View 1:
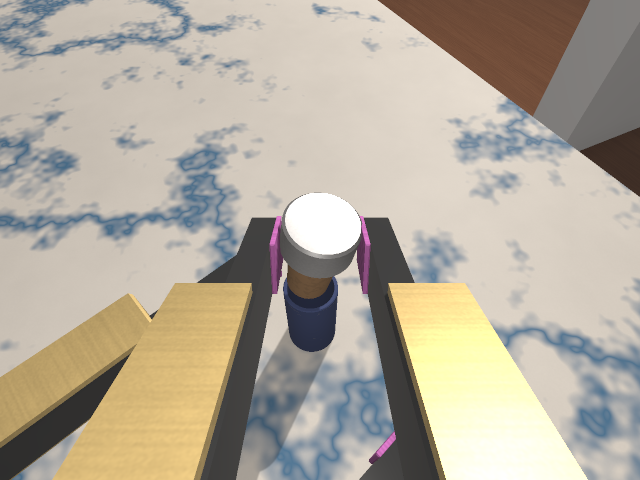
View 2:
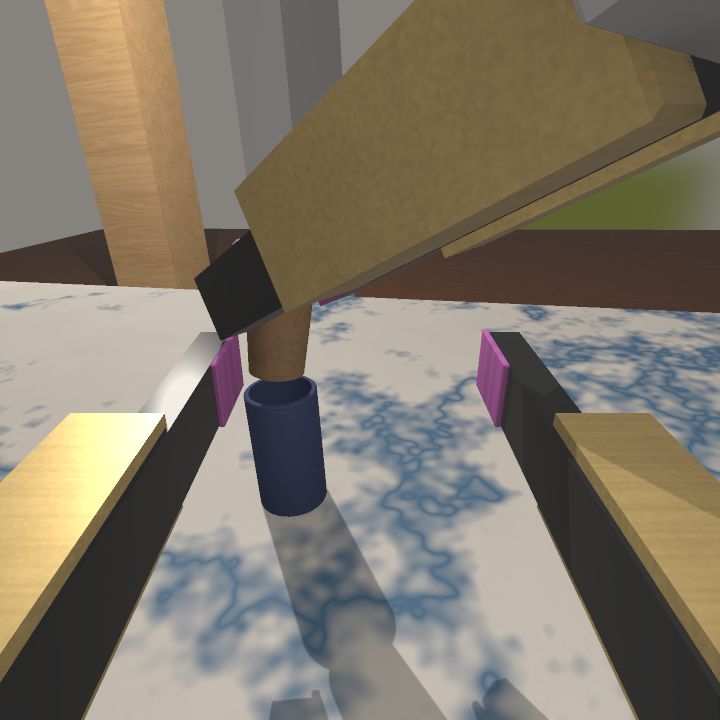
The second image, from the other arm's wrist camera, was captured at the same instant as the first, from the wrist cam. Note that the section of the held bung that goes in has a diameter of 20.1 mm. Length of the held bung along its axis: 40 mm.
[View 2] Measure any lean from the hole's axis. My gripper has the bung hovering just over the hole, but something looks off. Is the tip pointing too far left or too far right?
Too far left.

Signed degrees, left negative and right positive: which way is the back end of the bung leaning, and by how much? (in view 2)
+9°

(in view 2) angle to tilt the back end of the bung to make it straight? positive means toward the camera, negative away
+3°

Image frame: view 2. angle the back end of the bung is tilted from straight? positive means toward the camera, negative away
-3°

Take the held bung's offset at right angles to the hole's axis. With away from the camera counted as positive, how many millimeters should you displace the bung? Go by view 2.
1 mm

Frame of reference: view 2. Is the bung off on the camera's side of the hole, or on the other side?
the camera's side
